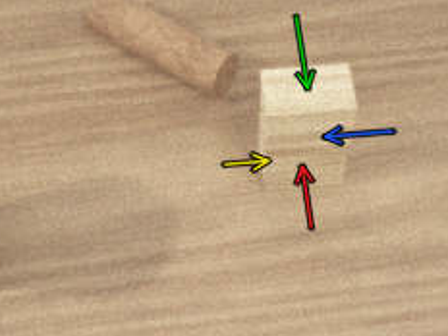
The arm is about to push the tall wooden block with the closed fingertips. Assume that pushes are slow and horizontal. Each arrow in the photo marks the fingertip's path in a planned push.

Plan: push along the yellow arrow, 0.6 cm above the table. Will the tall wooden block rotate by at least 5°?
No.
